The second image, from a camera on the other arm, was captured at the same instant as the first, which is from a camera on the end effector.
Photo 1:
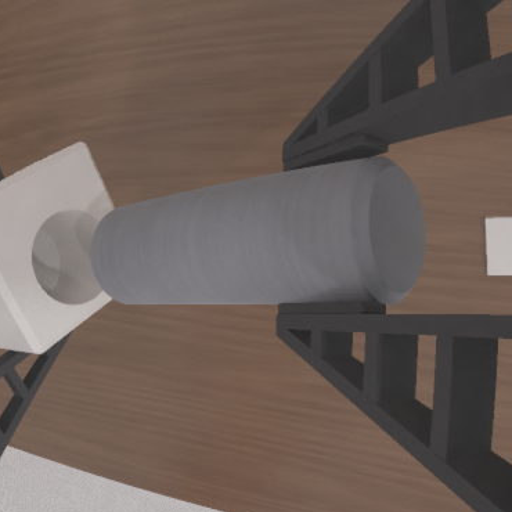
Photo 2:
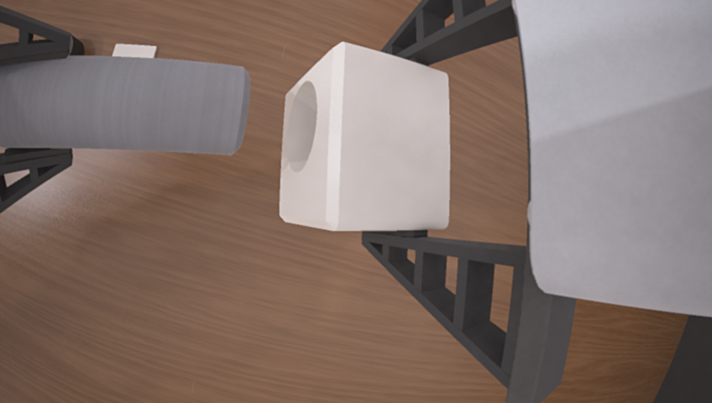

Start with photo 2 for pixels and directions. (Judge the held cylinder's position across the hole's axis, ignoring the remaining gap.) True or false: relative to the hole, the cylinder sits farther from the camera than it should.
True

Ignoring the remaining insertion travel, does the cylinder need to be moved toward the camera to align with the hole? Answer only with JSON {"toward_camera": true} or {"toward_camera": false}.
{"toward_camera": true}

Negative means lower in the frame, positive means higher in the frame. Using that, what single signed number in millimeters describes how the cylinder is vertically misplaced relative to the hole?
+2.4 mm
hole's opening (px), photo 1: x=74, y=256
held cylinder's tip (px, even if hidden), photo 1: x=127, y=255
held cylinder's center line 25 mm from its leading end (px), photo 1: x=193, y=247
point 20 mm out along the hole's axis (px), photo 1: x=115, y=250
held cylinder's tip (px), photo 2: x=242, y=111
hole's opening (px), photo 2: x=300, y=126
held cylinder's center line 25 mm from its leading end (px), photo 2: x=155, y=104
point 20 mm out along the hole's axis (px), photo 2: x=228, y=118
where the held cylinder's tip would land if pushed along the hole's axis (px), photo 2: x=294, y=117
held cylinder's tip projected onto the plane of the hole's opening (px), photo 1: x=95, y=259
